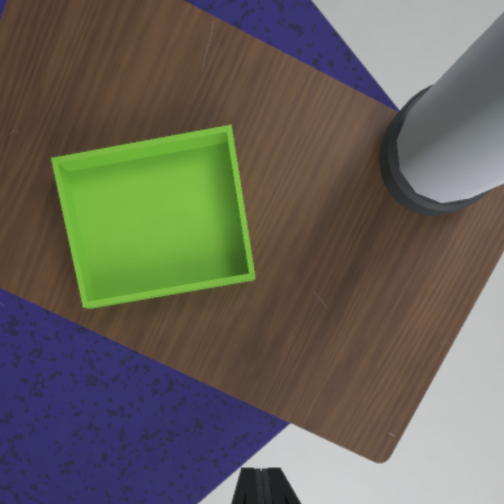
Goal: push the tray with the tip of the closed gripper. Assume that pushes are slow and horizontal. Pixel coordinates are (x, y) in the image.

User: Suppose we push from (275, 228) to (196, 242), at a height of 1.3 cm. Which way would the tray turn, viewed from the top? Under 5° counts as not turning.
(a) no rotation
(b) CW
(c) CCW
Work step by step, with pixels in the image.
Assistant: In the image, it goes mostly left.
The center of mass is at (158, 223).
The push's line passes below the center of mass.
Pushing left, below the center of mass, turns it clockwise.
Answer: b
